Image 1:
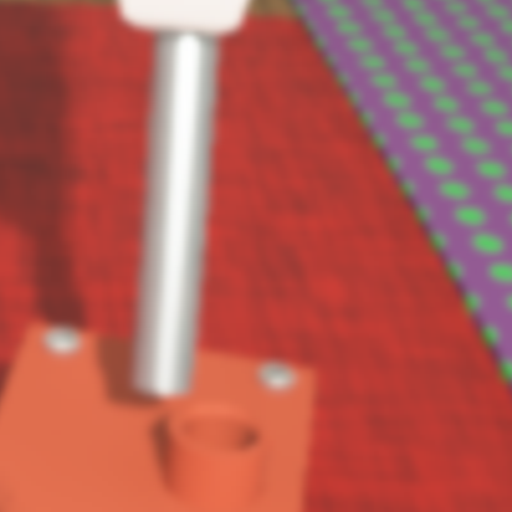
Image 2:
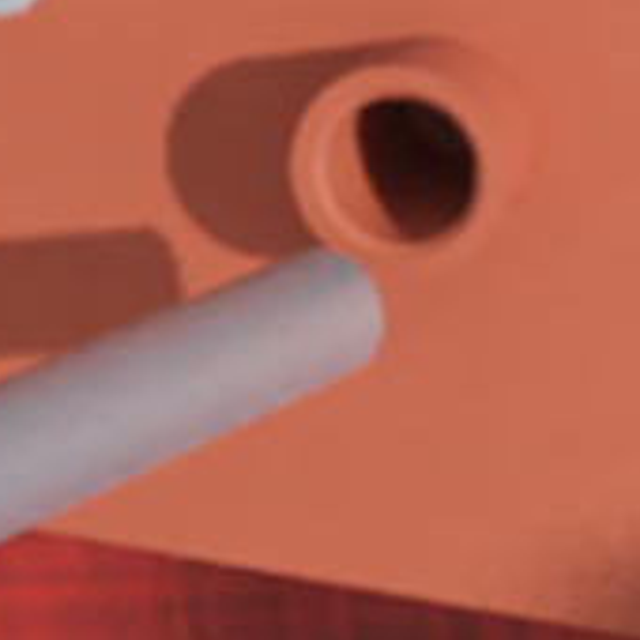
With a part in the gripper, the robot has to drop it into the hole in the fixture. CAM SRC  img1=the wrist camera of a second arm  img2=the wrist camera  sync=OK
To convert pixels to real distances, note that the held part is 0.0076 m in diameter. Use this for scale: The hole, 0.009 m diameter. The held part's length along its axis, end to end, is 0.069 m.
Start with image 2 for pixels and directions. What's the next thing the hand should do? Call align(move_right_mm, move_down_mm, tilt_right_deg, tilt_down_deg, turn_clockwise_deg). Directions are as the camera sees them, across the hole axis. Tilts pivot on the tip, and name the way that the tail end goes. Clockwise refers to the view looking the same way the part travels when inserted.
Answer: align(3.7, -7.6, 21, 0, 0)
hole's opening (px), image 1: [220, 428]
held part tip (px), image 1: [160, 387]
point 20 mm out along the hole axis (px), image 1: [240, 283]
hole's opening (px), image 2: [398, 173]
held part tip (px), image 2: [327, 310]
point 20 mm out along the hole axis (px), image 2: [305, 270]
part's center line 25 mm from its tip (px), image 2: [43, 439]
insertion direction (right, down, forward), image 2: [0.11, -0.25, 0.96]
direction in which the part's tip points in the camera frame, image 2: [0.46, -0.23, 0.86]
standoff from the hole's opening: 2.8 mm
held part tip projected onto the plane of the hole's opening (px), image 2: [340, 296]
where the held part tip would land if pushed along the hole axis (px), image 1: [158, 406]
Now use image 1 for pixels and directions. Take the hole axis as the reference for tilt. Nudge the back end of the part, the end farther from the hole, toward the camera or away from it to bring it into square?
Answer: Toward the camera
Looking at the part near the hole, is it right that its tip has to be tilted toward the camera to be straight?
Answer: No
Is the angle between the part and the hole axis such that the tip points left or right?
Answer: right
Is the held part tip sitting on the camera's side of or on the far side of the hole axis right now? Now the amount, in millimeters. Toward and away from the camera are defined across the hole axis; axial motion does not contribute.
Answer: far side, 3.0 mm
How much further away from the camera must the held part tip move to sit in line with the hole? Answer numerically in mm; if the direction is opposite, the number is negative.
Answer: -3.0
